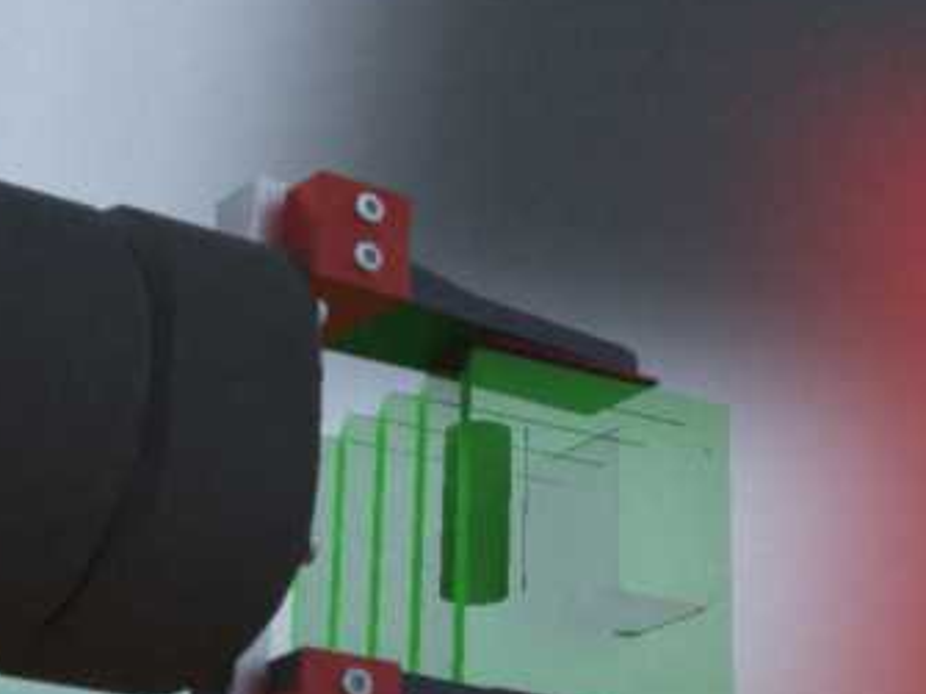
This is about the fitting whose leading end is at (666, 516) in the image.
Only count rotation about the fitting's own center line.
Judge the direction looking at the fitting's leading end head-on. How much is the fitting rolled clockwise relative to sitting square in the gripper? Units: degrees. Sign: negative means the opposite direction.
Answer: 0

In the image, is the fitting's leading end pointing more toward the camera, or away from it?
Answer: Toward
